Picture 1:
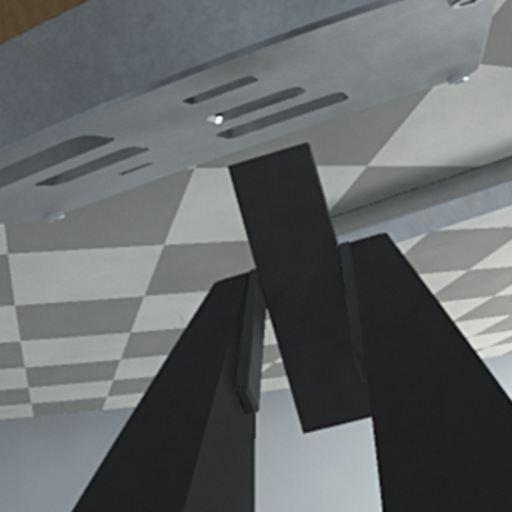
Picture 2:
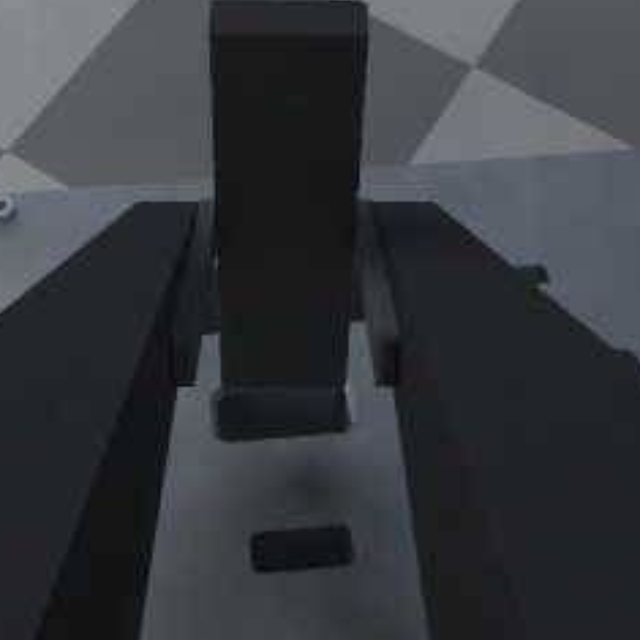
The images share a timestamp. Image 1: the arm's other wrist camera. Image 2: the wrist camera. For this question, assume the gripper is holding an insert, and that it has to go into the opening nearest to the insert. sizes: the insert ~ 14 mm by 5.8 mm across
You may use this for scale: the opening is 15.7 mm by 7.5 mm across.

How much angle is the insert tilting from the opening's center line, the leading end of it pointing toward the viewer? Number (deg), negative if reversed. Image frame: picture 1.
-1

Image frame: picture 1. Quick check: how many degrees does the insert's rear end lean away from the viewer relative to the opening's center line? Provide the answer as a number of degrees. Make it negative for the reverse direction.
-1

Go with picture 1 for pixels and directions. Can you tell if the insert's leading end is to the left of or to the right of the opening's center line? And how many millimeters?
0.4 mm left

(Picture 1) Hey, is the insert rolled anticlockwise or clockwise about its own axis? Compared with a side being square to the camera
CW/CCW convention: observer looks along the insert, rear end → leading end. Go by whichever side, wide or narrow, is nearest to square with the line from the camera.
Anticlockwise

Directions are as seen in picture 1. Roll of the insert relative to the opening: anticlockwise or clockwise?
Clockwise

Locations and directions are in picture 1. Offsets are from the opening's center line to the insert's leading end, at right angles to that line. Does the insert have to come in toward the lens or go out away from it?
out
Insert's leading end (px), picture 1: x=269, y=155
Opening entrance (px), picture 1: x=256, y=105
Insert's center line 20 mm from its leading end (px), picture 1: x=301, y=270
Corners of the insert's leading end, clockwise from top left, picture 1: x=226, y=166, x=307, y=141, x=311, y=145, x=233, y=168
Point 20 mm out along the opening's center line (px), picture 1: x=290, y=215
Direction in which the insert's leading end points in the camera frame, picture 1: [-0.27, -0.96, -0.01]
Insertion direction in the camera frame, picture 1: [-0.29, -0.96, -0.03]
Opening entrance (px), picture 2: x=283, y=408
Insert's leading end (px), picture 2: x=283, y=368
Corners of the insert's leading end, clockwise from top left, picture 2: x=222, y=349, x=344, y=350, x=346, y=388, x=220, y=387
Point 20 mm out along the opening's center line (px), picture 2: x=281, y=286
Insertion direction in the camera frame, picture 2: [0.01, 0.78, 0.63]
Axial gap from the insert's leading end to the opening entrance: 9.3 mm
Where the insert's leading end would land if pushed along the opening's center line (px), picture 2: x=284, y=422
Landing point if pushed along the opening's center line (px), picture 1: x=253, y=103

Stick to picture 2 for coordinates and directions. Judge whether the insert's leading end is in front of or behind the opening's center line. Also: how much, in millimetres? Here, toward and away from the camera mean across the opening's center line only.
2.2 mm in front
